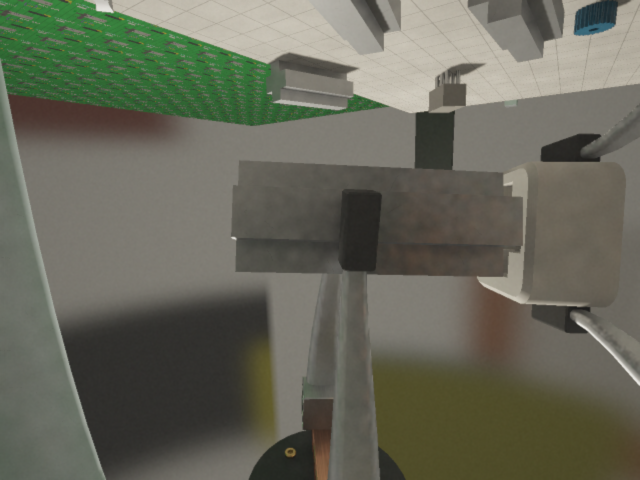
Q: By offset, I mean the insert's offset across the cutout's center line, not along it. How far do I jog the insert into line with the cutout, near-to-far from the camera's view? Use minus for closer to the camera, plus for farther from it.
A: +20 mm
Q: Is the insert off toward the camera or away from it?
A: toward
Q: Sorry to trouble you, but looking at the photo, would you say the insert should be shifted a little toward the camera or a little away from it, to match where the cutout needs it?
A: away
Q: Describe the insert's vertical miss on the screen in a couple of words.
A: Too far up
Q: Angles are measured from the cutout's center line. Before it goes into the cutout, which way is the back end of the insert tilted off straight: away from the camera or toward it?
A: The back end is tilted 11° toward the camera.
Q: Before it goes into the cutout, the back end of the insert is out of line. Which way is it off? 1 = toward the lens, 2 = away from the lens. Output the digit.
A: 1
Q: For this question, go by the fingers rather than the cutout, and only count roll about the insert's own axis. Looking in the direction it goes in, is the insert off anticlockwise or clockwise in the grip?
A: anticlockwise
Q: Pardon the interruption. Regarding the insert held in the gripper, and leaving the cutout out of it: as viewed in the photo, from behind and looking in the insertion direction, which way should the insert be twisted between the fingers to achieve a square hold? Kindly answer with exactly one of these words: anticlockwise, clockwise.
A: clockwise
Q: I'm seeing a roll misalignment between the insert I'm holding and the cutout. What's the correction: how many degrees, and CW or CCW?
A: 5° CW
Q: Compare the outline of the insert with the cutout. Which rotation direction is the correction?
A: Clockwise
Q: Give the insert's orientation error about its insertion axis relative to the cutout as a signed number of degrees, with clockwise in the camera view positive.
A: -5°
